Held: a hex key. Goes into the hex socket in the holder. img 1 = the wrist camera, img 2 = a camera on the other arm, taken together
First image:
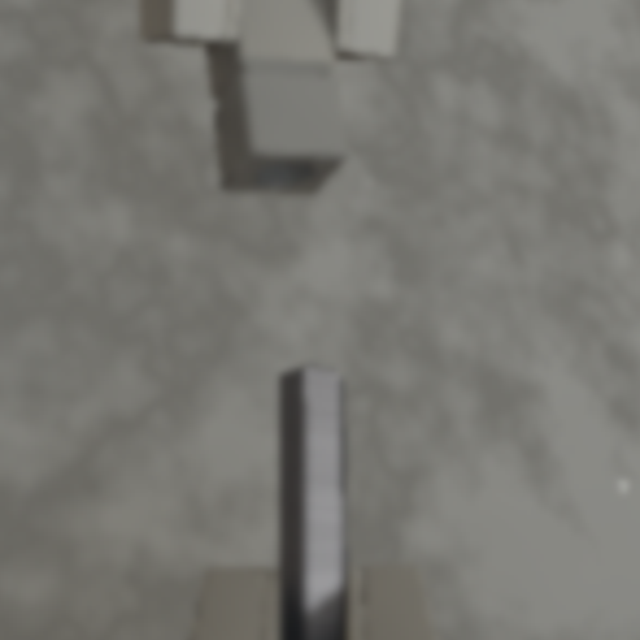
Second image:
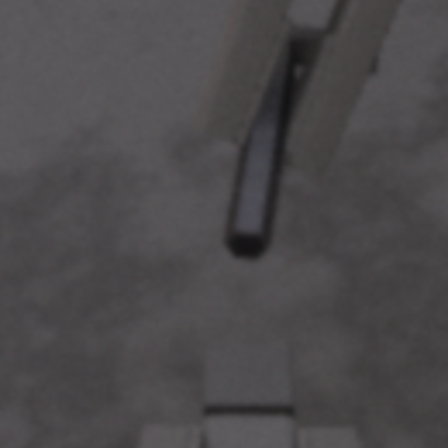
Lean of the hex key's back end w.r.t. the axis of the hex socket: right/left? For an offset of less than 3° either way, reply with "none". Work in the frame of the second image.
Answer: Right
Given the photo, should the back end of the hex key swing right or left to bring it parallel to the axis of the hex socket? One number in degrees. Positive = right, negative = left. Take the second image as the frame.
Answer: -7
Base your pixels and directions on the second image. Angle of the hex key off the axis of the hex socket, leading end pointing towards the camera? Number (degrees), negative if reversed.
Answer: 0
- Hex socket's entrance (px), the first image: (285, 175)
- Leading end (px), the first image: (311, 375)
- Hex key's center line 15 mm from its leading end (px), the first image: (313, 524)
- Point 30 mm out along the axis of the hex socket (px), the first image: (321, 452)
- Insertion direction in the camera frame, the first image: [-0.13, -0.88, 0.46]
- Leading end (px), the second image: (246, 246)
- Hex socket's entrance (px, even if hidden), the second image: (247, 370)
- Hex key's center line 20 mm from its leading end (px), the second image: (262, 151)
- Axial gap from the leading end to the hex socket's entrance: 22 mm
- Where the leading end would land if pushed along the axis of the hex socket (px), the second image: (247, 371)
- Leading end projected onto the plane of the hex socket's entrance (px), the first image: (285, 175)
